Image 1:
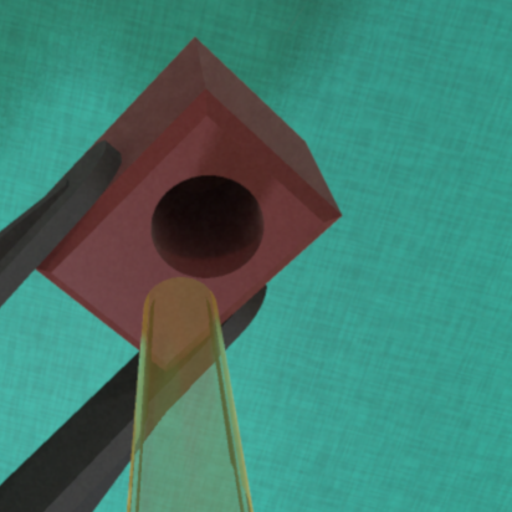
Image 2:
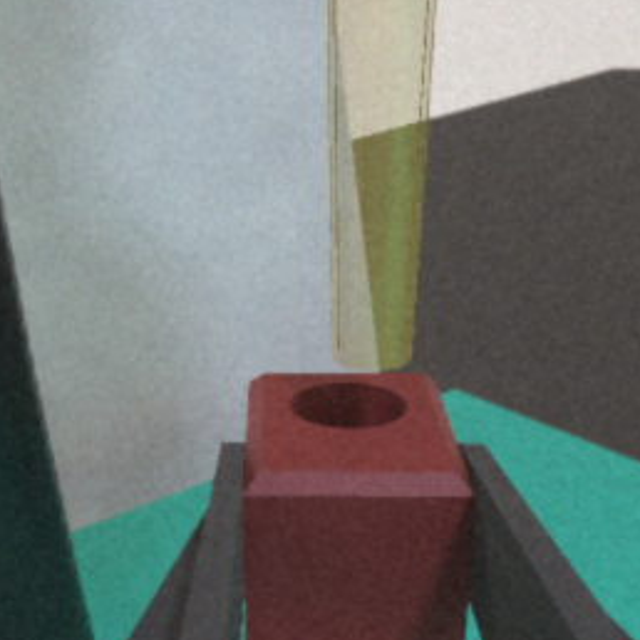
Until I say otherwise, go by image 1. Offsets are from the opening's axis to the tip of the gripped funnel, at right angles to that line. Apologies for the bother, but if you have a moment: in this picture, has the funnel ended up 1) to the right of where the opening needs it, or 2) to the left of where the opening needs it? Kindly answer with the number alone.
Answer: 2
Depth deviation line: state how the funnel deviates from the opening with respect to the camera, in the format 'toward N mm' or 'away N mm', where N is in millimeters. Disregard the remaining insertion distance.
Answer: away 7 mm
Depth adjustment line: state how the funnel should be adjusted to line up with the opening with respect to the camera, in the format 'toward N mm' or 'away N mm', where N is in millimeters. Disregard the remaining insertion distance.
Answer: toward 7 mm
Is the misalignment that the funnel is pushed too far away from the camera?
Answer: Yes
